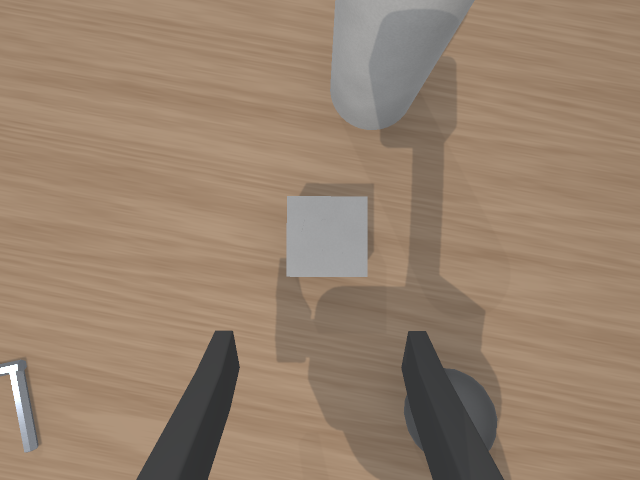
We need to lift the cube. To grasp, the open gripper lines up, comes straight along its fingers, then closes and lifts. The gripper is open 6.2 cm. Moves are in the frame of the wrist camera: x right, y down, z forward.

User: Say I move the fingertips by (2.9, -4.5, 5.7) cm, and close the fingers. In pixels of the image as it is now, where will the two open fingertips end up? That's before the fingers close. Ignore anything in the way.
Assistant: (315, 231) and (433, 231)

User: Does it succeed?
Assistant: No
